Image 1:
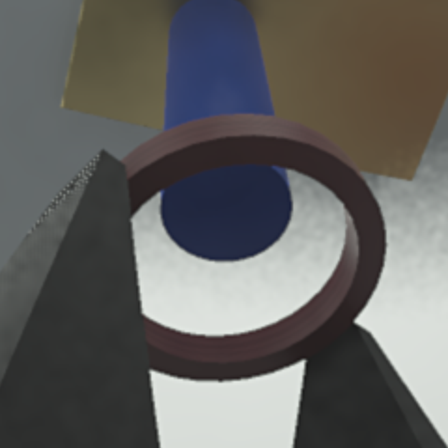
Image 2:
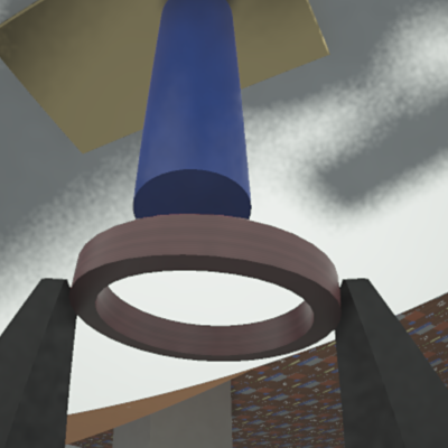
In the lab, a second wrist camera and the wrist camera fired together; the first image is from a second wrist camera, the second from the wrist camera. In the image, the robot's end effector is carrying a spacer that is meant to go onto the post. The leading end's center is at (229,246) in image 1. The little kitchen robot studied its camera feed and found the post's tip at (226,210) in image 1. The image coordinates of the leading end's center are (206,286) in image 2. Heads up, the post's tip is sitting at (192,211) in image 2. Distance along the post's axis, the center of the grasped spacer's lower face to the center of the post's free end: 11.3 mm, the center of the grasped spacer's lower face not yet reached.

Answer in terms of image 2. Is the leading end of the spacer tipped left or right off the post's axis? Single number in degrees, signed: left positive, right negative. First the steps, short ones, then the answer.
Leading end at (206,286)
10 mm back along its center line: (200,358)
If it were straight, that would be at (206,356)
The difference has a component of 5.7 px left
At about 8.35 px/mm, that's 5.7 / 8.35 = 0.7 mm
Its back end leans asin(0.7 / 10) = 4° that way, so its leading end points right
=> -4
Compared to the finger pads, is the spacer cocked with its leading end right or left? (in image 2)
right
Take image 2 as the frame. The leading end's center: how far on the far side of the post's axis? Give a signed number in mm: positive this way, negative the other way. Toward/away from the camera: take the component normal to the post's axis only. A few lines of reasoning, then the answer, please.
Image 2: leading end at (206,286), post at (192,211)
Image 1: leading end at (229,246), post at (226,210)
Let g be the gap along the axis, d the offset away from image 2's camera, and s the offset to the right in image 2
s ≈ 2.0 mm
In image 2 it looks 9.9 mm out along the axis: 0.76 g + 0.64 d - 0.01 s = 9.9
In image 1 it looks 4.1 mm out along the axis: 0.57 g - 0.57 d - 0.59 s = 4.1
Solving: g = 11.3 mm, d = 2.1 mm
=> 2.1
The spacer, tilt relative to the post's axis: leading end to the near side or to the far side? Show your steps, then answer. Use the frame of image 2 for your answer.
If it were straight, the spacer would be seen about 59° from end-on
It's seen about 64° from end-on
Its back end leans 64 - 59 = 5° to the far side, so its leading end points to the near side
=> near side
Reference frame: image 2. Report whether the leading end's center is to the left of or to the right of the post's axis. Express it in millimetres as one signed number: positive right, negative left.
2.0
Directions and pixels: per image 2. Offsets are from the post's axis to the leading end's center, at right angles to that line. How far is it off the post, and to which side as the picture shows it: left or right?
2.0 mm to the right
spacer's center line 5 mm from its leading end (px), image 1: (236,272)
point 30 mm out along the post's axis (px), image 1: (240,382)
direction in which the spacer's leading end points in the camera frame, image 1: [-0.15, -0.36, 0.92]
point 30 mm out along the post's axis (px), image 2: (188,420)
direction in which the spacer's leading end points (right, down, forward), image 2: [0.07, -0.73, 0.68]
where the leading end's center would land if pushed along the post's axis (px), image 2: (206,220)
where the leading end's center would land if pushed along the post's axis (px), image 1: (225,192)
